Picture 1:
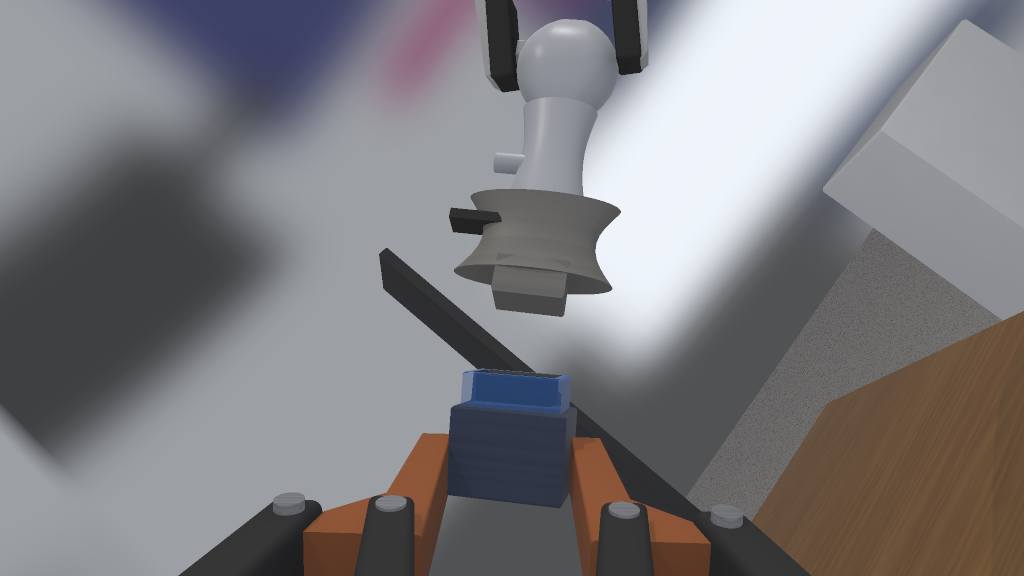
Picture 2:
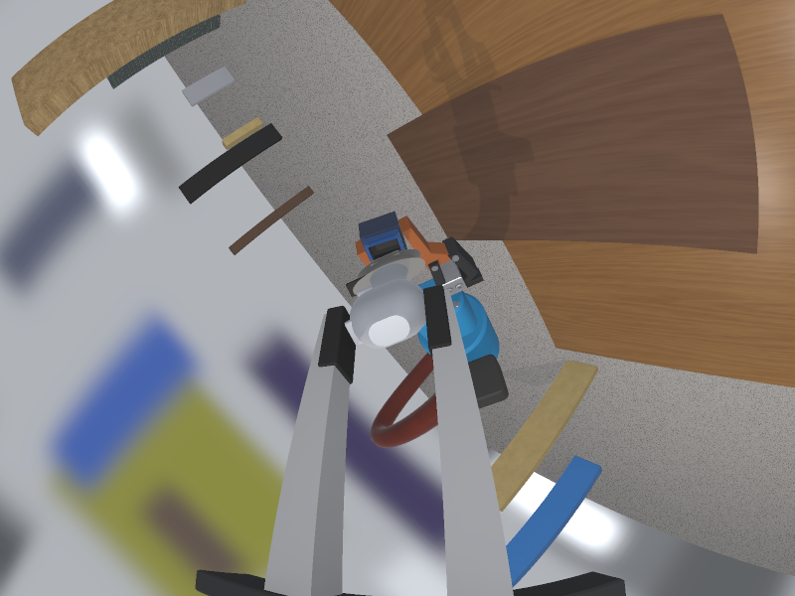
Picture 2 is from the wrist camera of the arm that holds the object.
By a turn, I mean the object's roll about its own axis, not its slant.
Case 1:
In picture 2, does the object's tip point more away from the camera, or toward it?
Away

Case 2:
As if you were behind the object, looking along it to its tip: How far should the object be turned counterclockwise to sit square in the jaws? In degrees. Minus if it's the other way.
-9

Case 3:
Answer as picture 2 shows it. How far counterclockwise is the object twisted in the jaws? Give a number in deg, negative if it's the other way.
+9
